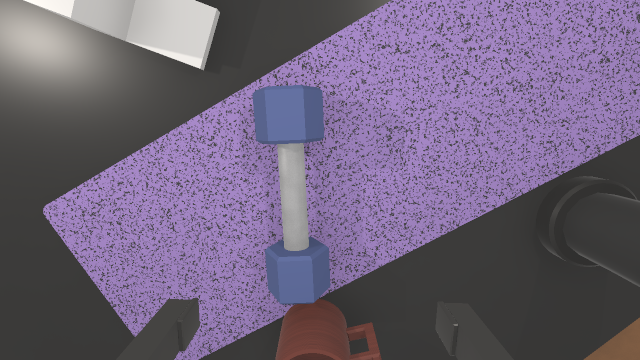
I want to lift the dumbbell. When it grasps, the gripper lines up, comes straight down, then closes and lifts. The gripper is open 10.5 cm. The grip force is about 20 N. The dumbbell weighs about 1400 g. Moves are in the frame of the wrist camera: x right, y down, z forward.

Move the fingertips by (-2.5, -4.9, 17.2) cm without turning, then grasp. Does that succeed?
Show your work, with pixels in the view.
Open fingertips: (241, 189) and (346, 191)
Their height above the table: 0.8 cm
Way in: clear.
The fingers overlap it by 3.1 cm from their tips.
Width at the pads: 2.3 cm
Once gripped, the pads press on it about 15° from head-on.
Weight: about 1400 g
Center of mass: (293, 195), 0.1 cm horizontally from the middle of where it's gripped
The pads can hold that.
Answer: Yes

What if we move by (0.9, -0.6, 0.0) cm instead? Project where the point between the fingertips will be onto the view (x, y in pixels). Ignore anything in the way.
(338, 299)

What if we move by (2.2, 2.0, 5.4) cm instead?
(353, 307)

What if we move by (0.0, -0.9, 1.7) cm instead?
(318, 280)

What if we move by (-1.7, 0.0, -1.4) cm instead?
(275, 328)
